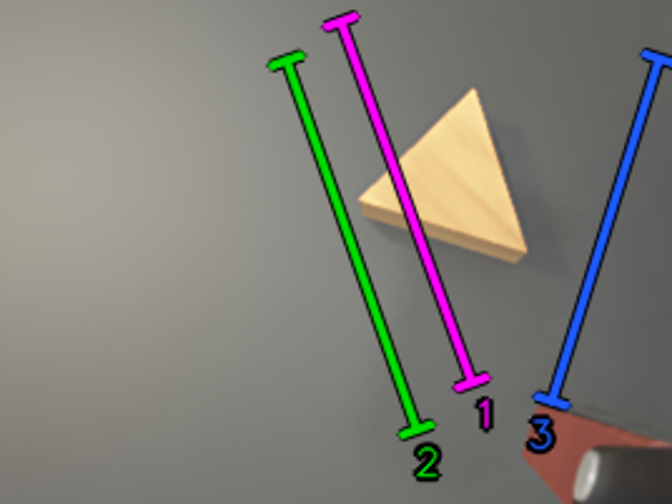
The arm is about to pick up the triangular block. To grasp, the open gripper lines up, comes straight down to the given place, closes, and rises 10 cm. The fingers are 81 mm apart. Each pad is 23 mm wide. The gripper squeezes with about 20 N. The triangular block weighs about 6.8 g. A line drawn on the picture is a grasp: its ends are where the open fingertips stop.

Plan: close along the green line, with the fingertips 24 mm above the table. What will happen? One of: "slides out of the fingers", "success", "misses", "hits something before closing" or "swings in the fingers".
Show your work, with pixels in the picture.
Open fingertips: [286, 60] and [416, 429]
Way in: clear.
Between the pads: nothing. They close 4 mm short of it.
Answer: misses
